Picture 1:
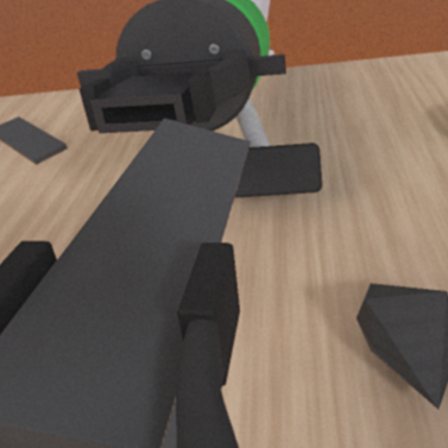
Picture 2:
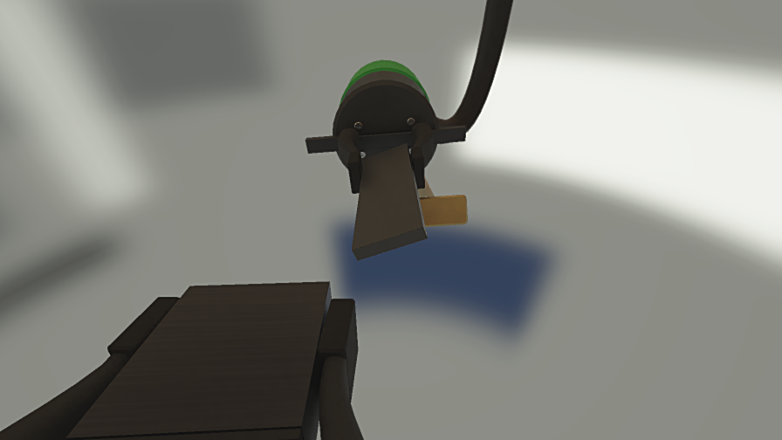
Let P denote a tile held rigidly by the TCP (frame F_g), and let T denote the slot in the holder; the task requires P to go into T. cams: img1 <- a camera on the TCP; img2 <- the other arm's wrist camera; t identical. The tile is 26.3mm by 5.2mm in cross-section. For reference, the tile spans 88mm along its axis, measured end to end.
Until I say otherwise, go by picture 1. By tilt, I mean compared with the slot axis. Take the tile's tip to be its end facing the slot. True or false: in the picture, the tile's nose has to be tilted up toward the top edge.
False

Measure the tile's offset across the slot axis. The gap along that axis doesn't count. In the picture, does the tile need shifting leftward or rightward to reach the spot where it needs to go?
It needs shifting leftward.

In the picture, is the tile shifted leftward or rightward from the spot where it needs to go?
It's shifted rightward.

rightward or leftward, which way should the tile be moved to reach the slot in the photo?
leftward

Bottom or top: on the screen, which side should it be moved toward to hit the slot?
bottom

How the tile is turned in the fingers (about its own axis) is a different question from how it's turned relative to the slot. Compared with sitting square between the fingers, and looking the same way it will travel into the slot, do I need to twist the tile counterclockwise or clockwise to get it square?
counterclockwise

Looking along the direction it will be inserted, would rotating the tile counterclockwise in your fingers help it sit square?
Yes

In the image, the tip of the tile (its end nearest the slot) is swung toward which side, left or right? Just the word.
left

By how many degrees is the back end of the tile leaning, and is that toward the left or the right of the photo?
2°, toward the right.

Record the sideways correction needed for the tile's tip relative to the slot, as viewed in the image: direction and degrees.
Right, 2°

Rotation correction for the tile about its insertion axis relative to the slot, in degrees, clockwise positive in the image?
-21

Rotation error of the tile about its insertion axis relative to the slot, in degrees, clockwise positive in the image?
+21

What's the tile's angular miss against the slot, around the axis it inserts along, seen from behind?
21 degrees clockwise
